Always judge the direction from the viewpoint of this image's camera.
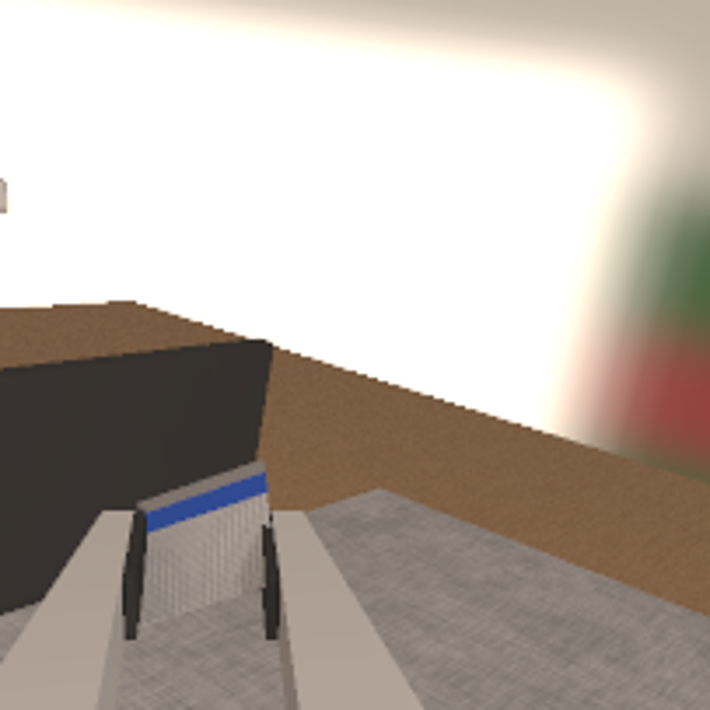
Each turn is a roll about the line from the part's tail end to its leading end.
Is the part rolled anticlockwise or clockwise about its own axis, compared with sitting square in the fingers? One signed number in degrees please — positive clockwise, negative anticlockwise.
-23

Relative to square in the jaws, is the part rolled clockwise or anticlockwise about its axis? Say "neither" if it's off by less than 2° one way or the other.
anticlockwise
